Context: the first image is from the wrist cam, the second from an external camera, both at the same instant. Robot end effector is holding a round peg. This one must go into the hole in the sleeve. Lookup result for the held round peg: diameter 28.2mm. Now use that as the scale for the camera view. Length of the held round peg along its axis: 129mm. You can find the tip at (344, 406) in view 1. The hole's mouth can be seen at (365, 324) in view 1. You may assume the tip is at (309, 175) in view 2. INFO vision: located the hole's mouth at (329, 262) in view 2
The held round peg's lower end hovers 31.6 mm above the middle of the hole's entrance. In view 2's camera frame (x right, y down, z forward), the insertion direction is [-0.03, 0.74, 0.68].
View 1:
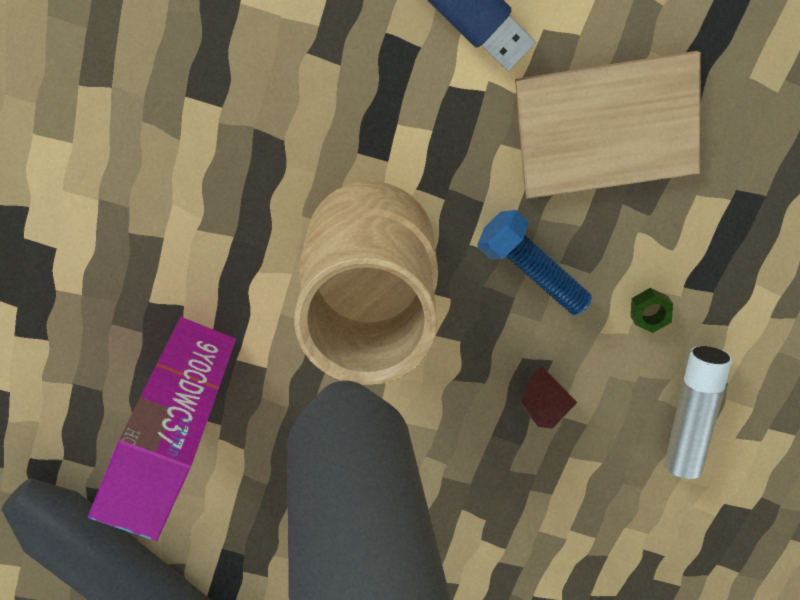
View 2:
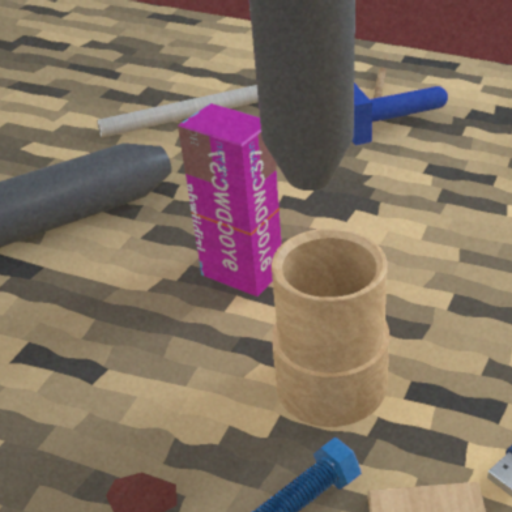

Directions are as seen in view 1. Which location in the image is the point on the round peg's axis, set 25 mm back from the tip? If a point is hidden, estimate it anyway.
(351, 466)
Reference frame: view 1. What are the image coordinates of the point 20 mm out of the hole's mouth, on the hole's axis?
(363, 360)
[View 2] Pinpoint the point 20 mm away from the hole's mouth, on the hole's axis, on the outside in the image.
(328, 214)
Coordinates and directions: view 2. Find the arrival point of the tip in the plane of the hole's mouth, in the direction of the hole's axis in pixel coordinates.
(312, 252)
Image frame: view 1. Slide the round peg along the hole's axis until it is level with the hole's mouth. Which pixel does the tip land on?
(349, 345)
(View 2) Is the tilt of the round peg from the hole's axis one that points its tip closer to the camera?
No
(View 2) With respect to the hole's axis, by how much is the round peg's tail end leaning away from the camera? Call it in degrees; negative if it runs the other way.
-7
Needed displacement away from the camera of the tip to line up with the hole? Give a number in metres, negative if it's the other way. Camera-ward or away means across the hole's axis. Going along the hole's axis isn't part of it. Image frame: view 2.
-0.005
